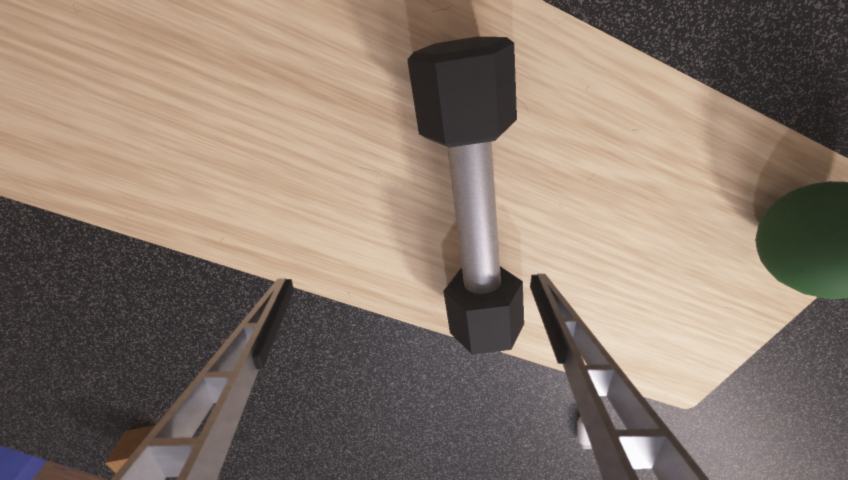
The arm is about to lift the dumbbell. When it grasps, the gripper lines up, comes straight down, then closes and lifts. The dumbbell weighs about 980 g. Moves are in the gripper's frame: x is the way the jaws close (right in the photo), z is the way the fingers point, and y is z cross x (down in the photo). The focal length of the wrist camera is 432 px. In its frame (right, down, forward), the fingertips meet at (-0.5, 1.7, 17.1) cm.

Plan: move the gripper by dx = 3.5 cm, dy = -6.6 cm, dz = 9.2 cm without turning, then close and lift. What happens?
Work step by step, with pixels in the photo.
Open fingertips: (386, 67) and (574, 64)
Their height above the table: 1.9 cm
Way in: clear.
The fingers overlap it by 2.6 cm from their tips.
Width at the pads: 5.2 cm
Once gripped, the pads press on it head-on.
Weight: about 980 g
Center of mass: (475, 214), 8.2 cm horizontally from the middle of where it's gripped
That's more twist than the pads can resist.
Answer: It swings in the fingers, since they grip too far from its center of mass.
